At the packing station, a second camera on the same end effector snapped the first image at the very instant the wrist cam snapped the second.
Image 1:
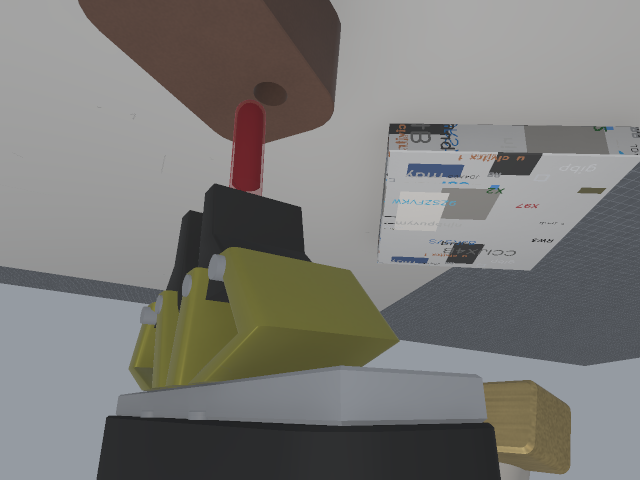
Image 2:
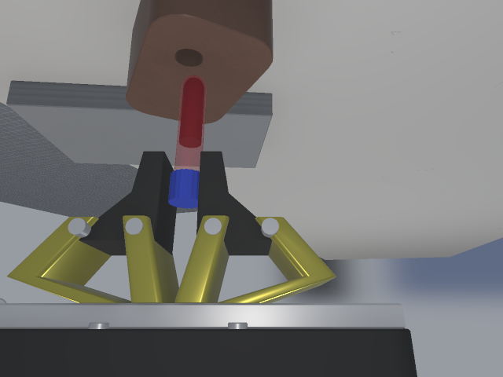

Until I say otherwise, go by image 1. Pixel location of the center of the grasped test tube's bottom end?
(251, 103)
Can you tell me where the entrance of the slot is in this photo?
(270, 94)
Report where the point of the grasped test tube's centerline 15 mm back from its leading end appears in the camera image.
(248, 148)
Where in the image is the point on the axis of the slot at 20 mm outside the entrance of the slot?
(261, 151)
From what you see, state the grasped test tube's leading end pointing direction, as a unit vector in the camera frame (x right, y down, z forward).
[0.00, -0.93, 0.36]
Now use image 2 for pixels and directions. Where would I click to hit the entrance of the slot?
(189, 58)
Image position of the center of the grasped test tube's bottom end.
(194, 77)
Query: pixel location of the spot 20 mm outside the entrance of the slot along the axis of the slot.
(186, 109)
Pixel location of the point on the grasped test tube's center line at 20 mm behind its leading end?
(191, 126)
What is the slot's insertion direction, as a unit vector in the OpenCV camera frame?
[0.00, -0.96, 0.27]
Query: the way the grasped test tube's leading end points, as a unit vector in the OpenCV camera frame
[0.00, -0.93, 0.36]
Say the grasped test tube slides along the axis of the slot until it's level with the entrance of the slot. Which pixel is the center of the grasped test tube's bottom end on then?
(195, 66)
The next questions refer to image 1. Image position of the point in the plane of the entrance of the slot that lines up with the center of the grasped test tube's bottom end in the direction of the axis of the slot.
(253, 89)
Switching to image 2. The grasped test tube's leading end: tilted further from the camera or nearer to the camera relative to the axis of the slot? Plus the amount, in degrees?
Further, 5 degrees
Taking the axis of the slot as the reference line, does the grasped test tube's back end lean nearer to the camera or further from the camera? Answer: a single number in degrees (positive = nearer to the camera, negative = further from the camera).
5
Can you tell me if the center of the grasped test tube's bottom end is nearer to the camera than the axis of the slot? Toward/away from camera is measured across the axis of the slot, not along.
No
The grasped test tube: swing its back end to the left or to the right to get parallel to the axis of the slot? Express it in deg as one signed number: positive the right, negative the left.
1
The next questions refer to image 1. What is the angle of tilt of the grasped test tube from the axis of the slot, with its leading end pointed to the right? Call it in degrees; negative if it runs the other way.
-5
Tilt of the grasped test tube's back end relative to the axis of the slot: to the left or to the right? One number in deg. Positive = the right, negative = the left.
5
